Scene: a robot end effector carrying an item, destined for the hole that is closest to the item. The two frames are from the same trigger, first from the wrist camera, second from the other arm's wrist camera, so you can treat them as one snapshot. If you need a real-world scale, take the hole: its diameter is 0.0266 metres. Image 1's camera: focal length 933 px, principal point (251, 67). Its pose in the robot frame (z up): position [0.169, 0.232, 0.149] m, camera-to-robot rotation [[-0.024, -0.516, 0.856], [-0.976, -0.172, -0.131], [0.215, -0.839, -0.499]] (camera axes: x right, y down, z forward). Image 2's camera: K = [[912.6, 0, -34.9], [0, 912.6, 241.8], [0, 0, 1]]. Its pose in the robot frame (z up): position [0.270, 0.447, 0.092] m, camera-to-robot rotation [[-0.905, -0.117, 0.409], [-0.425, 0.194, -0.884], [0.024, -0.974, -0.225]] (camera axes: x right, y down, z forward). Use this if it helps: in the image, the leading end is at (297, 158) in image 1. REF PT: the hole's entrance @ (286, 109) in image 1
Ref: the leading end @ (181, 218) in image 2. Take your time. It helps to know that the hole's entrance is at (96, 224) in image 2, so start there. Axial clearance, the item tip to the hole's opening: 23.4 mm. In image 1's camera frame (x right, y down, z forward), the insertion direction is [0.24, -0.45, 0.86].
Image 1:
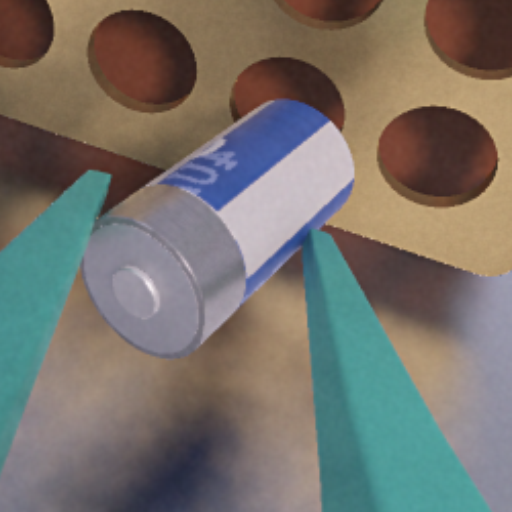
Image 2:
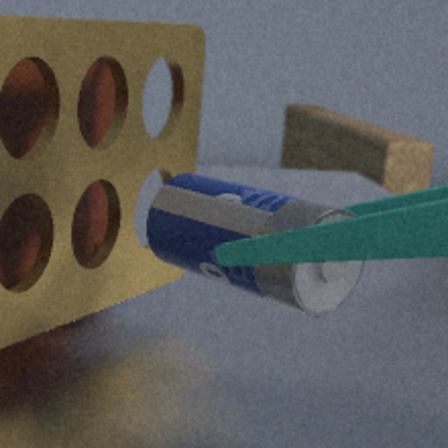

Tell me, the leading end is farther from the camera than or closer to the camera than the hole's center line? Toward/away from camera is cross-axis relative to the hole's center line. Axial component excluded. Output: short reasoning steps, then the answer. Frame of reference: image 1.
Image 1: leading end at (297, 158), hole at (286, 109)
Image 2: leading end at (181, 218), hole at (96, 224)
Let g be the gap along the axis, d the offset away from image 1's camera, and s the offset to the right in image 1
s ≈ 5.9 mm
In image 1 it looks 8.2 mm out along the axis: 0.53 g + 0.85 d - 0.02 s = 8.2
In image 2 it looks 22.7 mm out along the axis: 0.86 g + 0.09 d + 0.51 s = 22.7
Solving: g = 23.4 mm, d = -4.8 mm
=> Closer

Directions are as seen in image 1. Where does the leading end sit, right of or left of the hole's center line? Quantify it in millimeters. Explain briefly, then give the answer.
Leading end at (297, 158), hole at (286, 109)
Gap along the axis ≈ 23.4 mm
Pushed straight in, it lands at (317, 102)
Its miss has a component of 26.5 px right
Scale that way ≈ 4.48 px/mm
Offset = 26.5 / 4.48 = 5.9 mm
=> Right, 5.9 mm
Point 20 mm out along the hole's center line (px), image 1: (266, 157)
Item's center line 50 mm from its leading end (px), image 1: (138, 289)
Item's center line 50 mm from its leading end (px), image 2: (330, 263)
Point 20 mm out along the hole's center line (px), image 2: (158, 235)
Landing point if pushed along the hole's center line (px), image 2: (109, 207)

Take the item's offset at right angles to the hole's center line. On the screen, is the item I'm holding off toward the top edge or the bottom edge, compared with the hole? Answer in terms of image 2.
top

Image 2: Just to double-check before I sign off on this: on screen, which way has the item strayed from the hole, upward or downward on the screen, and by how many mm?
Upward, 5.7 mm
